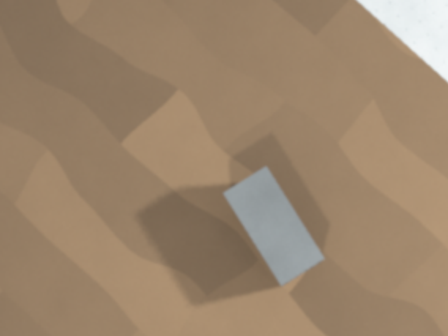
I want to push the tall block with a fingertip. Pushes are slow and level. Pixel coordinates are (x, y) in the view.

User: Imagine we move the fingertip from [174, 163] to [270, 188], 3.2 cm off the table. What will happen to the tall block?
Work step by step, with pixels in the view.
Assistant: In the view, it goes mostly right.
The center of mass is at [274, 229].
The push's line passes above the center of mass.
Pushing right, above the center of mass, turns it clockwise.
Answer: It slides, and turns clockwise by about 25° (seen from above).
